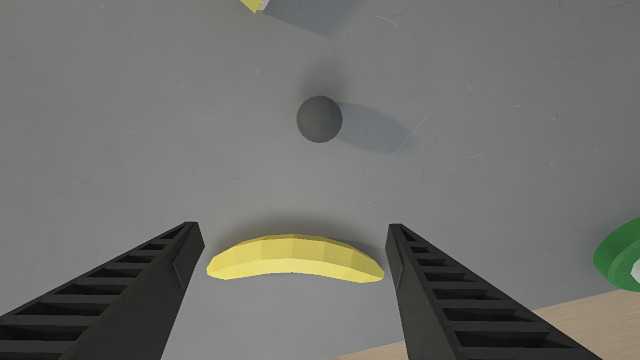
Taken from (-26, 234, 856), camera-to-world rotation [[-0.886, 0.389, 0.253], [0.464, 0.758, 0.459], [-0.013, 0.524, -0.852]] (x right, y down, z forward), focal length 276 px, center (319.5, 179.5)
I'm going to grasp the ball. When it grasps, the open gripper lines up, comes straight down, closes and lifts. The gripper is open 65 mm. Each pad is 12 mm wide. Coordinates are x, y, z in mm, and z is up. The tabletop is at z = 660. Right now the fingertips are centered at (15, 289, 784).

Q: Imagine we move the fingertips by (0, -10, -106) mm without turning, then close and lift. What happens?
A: It's held firmly, and lifts cleanly.

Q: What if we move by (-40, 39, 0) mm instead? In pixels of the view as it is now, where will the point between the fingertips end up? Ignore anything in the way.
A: (438, 268)

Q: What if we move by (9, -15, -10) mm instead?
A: (255, 198)

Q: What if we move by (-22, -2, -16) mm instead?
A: (344, 183)

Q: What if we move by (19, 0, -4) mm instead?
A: (251, 245)
